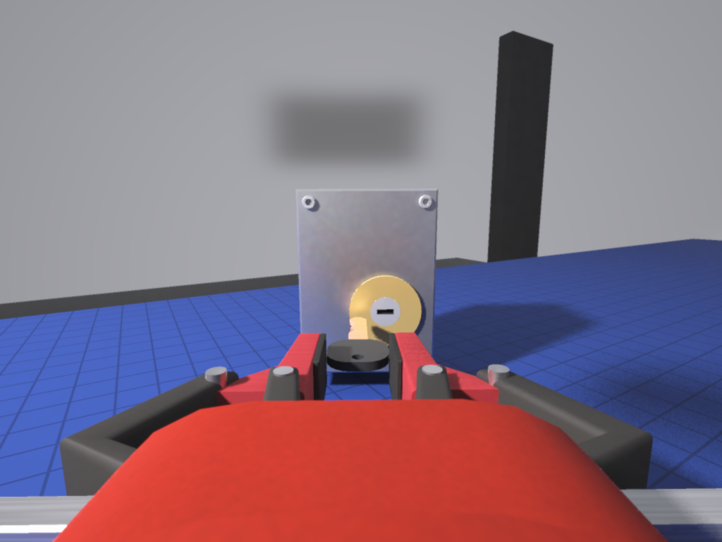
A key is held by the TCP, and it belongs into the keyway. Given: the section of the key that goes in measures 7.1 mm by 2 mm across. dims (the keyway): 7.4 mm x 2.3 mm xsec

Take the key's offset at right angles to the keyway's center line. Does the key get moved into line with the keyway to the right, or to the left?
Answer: right
